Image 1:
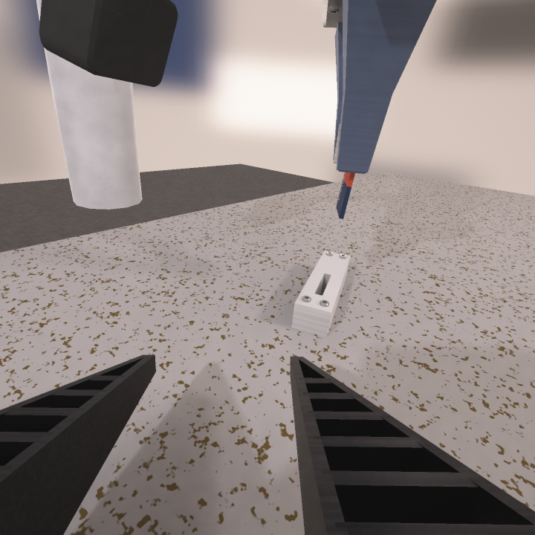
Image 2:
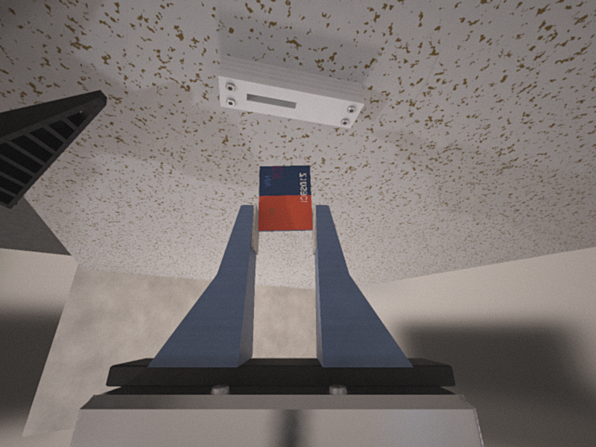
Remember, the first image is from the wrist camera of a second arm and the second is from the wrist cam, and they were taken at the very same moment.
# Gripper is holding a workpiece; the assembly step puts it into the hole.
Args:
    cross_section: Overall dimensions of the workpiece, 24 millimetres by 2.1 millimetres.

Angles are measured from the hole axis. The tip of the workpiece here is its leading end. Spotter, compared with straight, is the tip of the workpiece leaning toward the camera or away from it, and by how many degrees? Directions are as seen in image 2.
Toward the camera, 4°
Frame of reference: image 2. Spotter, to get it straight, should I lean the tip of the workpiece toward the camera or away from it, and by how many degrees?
Away from the camera, 4°
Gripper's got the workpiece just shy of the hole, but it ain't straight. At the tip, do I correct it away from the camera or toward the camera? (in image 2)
Away
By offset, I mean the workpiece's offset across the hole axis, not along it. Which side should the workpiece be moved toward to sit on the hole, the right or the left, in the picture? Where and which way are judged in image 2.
left
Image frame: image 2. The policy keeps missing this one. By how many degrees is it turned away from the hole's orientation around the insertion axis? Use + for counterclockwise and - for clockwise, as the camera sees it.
12°
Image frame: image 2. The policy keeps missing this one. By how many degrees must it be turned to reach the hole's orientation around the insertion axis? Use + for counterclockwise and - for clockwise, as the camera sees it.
-12°
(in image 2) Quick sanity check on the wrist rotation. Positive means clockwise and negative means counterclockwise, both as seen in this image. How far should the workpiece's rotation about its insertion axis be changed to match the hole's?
12°
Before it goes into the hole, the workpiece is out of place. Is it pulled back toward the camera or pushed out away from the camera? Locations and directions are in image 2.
Pushed out
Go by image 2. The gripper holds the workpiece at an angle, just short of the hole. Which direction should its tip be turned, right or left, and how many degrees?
Right, 2 degrees
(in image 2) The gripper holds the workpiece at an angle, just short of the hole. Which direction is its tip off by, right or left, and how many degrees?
Left, 2 degrees
